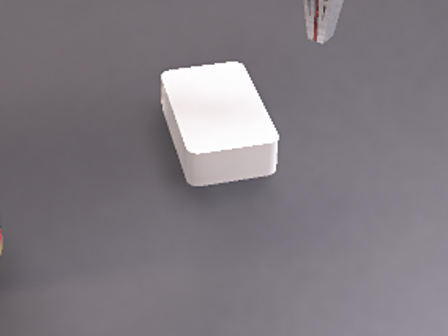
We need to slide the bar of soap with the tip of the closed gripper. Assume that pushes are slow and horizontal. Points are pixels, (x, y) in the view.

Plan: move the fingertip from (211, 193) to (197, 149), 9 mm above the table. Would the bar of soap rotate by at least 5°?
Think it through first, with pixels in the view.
In the view, it goes mostly up.
The center of mass is at (216, 120).
The push's line passes left of the center of mass.
Pushing up, left of the center of mass, turns it clockwise.
Answer: Yes.
